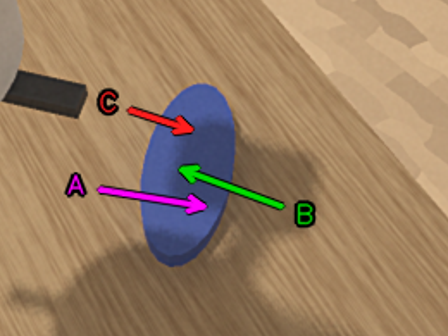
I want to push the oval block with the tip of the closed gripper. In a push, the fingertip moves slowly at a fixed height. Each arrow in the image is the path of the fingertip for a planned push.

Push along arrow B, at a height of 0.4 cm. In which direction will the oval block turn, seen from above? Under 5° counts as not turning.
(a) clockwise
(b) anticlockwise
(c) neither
c
